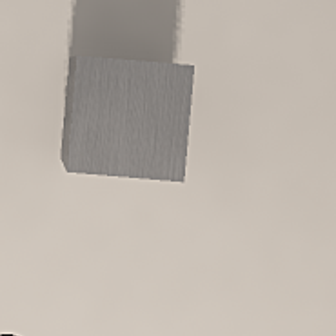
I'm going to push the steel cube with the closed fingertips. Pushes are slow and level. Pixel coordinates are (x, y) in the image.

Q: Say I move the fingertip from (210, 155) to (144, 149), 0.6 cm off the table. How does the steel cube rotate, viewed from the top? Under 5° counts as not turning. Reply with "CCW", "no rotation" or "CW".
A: CW

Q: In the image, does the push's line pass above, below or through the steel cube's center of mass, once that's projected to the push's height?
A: Below it

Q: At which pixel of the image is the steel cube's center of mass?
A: (122, 115)
